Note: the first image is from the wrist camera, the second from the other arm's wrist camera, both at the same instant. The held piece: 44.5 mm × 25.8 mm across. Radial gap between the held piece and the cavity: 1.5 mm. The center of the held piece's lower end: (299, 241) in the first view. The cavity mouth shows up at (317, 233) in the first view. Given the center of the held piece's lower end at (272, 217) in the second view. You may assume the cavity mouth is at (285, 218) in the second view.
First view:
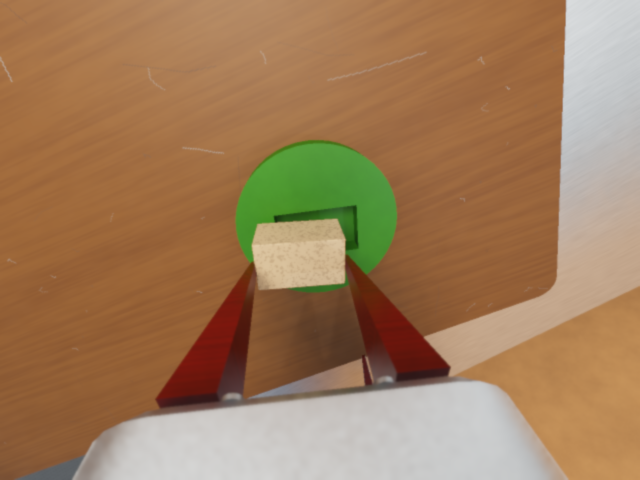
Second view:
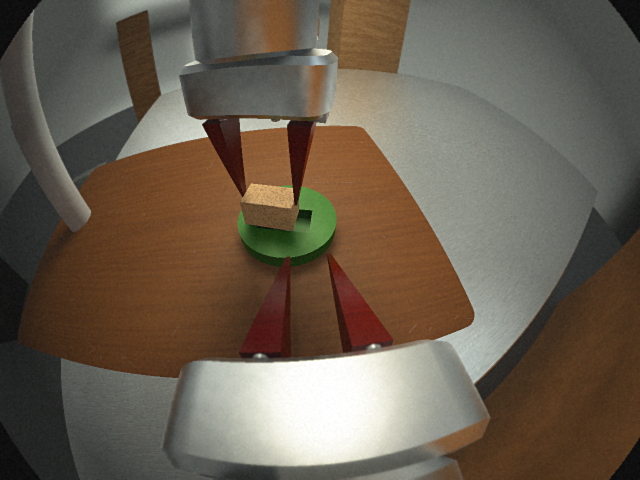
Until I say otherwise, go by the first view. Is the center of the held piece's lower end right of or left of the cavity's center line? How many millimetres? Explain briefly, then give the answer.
Leading end at (299, 241), cavity at (317, 233)
Gap along the axis ≈ 2.9 mm
Pushed straight in, it lands at (299, 239)
Its miss has a component of 19.5 px left
Scale that way ≈ 1.69 px/mm
Offset = 19.5 / 1.69 = 11.5 mm
Answer: left, 11.5 mm
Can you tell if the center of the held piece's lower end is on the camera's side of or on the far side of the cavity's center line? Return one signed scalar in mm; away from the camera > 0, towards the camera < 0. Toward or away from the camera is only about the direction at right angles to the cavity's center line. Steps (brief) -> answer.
The first view: leading end at (299, 241), cavity at (317, 233)
The second view: leading end at (272, 217), cavity at (285, 218)
Let g be the gap along the axis, d the offset away from the first view's camera, and s the offset to the right in the first view
s ≈ -11.5 mm
In the first view it looks 2.6 mm out along the axis: 0.44 g + 0.9 d + 0.07 s = 2.6
In the second view it looks 2.4 mm out along the axis: 0.7 g - 0.7 d - 0.18 s = 2.4
Solving: g = 2.9 mm, d = 2.4 mm
Answer: 2.4
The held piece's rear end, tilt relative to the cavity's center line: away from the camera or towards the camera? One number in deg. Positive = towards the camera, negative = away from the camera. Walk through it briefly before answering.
If it were straight, the held piece would be seen about 27° from end-on
It's seen about 27° from end-on
Its rear end leans 27 - 27 = 0°
Answer: 0
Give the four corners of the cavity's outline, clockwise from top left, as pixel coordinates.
(273, 215), (356, 205), (358, 248), (281, 259)
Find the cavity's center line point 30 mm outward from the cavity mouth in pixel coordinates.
(323, 259)
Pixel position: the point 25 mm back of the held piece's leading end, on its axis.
(300, 263)
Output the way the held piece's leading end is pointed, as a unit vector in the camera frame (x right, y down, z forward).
[-0.10, -0.44, 0.89]
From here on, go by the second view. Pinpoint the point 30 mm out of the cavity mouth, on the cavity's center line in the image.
(283, 194)
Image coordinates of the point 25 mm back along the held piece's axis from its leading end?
(269, 196)
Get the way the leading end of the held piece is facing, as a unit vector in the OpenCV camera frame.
[-0.07, 0.63, 0.77]
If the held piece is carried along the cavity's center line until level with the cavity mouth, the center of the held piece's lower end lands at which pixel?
(272, 219)
